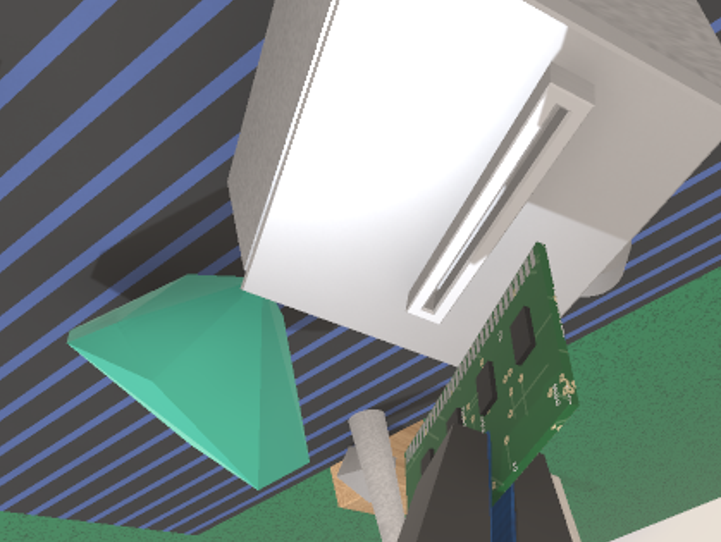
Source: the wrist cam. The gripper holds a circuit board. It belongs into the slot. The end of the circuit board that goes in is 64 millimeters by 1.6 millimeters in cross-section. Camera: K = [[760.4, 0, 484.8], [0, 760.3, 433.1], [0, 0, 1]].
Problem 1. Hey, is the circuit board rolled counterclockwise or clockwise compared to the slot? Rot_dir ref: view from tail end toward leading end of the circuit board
Counterclockwise

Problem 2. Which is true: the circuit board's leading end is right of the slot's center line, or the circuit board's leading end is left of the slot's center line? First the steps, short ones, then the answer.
Leading end at [463, 363], slot at [485, 225]
Gap along the axis ≈ 38.7 mm
Pushed straight in, it lands at [478, 226]
Its miss has a component of 7.1 px left
Scale that way ≈ 4.52 px/mm
Offset = 7.1 / 4.52 = 1.6 mm
Final answer: Left

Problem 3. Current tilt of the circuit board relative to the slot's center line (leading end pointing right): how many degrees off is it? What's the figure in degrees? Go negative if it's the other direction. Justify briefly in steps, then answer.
Leading end at [463, 363]
10 mm back along its center line: [468, 404]
If it were straight, that would be at [459, 405]
The difference has a component of 8.7 px right
At about 5.36 px/mm, that's 8.7 / 5.36 = 1.6 mm
Its tail end leans asin(1.6 / 10) = 9° that way, so its leading end points left
Final answer: -9

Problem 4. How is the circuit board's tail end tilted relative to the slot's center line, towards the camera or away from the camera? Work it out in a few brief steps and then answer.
If it were straight, the circuit board would be seen about 52° from end-on
It's seen about 50° from end-on
Its tail end leans 52 - 50 = 2° towards the camera, so its leading end points away from the camera
Final answer: Towards
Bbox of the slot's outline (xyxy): [424, 109, 567, 311]
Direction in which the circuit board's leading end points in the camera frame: [-0.10, -0.81, 0.57]
